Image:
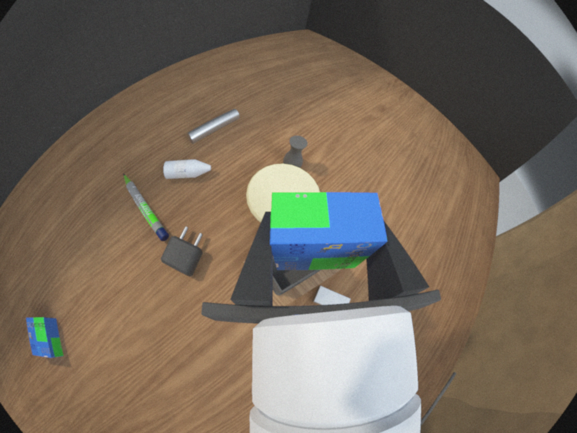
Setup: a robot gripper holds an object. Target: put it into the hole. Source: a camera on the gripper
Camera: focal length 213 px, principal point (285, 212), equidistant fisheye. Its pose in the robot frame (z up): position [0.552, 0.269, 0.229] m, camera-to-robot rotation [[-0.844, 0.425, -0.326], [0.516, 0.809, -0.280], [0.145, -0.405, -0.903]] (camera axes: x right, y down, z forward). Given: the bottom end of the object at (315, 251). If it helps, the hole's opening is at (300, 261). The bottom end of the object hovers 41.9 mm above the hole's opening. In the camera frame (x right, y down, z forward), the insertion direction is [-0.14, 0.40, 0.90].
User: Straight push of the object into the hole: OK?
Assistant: Not yet. Swing the object's back end 9° right and 3° down in the image, pivoting on its leading end. Turn it 32° counterclockwise, as seen from its back end. Move the object 0.0020 m left and 0.0014 m up in the image. Then guide it straight in.
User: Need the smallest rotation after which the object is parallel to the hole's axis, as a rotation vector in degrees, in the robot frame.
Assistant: [-8, -6, 0]
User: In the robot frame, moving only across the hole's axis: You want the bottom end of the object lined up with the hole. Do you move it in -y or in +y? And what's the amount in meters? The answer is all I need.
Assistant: -y, 0.0022 m
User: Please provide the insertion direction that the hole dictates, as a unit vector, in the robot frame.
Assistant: [0.00, 0.00, -1.00]
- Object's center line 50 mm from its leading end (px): (327, 221)
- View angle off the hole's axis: 17°
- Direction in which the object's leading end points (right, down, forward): [0.02, 0.46, 0.89]
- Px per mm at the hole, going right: 1.1
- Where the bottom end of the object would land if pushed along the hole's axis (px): (302, 262)
